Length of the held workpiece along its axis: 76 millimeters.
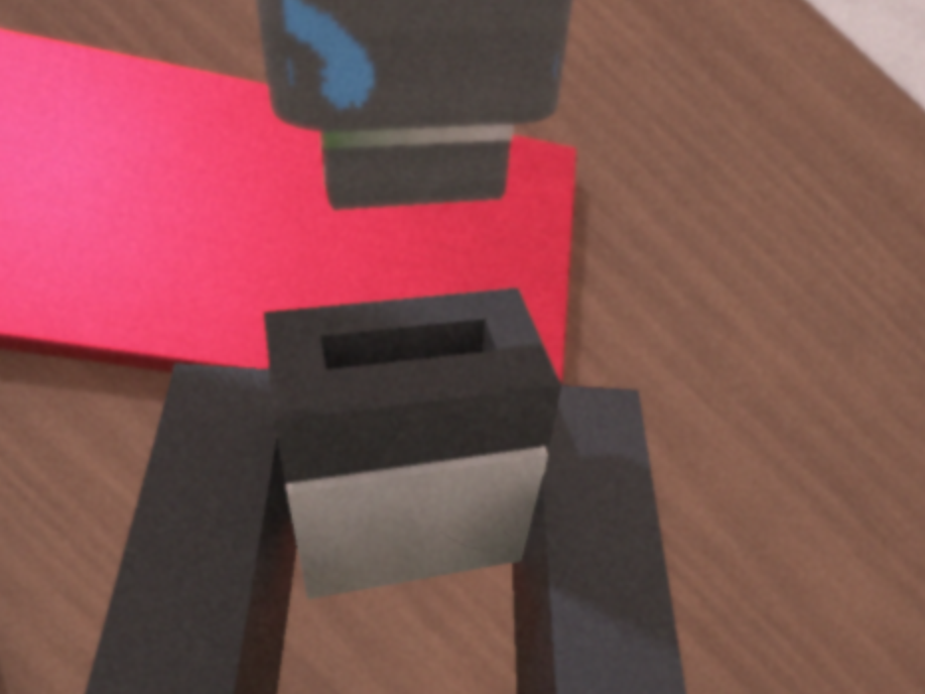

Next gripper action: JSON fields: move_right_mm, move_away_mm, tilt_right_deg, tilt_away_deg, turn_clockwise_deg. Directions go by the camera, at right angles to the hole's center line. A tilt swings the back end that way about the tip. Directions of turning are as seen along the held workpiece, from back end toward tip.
{"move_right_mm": -0.4, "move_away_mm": -0.1, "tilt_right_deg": 0, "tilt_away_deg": 0, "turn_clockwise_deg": 0}
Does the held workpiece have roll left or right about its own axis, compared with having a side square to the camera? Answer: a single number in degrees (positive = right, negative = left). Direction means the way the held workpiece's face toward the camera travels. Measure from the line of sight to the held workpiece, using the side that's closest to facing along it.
11
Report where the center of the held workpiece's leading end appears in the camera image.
(416, 196)
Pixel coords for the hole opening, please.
(409, 343)
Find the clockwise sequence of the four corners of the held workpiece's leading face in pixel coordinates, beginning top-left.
(329, 192), (492, 182), (500, 199), (333, 211)
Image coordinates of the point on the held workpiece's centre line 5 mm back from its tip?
(416, 116)
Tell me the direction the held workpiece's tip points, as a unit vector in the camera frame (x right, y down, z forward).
[-0.08, 0.66, 0.74]
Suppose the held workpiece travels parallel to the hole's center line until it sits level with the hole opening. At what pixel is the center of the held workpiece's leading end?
(414, 342)
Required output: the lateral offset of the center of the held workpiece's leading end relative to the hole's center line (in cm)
0.04 cm
